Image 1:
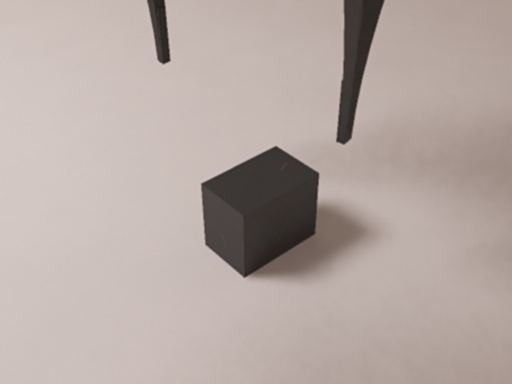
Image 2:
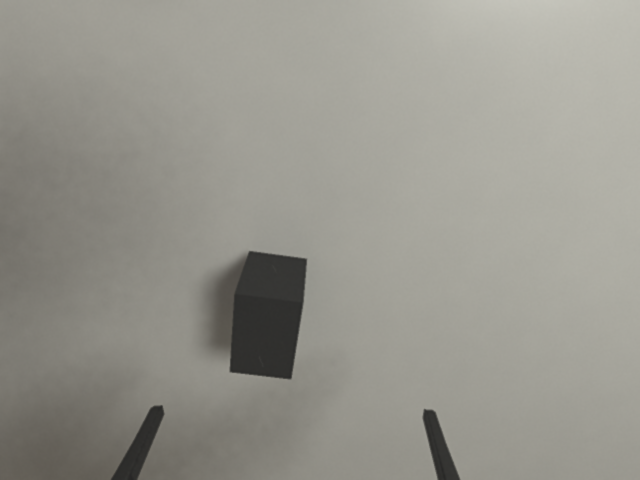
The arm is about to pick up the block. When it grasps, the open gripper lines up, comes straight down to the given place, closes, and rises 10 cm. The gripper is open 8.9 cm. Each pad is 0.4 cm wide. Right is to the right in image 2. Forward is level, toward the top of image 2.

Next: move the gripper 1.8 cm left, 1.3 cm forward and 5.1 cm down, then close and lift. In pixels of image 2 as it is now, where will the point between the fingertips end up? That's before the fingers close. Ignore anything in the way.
(258, 295)

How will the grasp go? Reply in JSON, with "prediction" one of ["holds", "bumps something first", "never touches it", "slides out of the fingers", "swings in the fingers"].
{"prediction": "holds"}

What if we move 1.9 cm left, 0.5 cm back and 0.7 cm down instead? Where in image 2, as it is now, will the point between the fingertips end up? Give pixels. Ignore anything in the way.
(243, 403)

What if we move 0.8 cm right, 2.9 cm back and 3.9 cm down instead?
(317, 384)

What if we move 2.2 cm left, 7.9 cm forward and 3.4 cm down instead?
(227, 158)

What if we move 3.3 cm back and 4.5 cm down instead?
(301, 382)

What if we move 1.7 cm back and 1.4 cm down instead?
(296, 410)
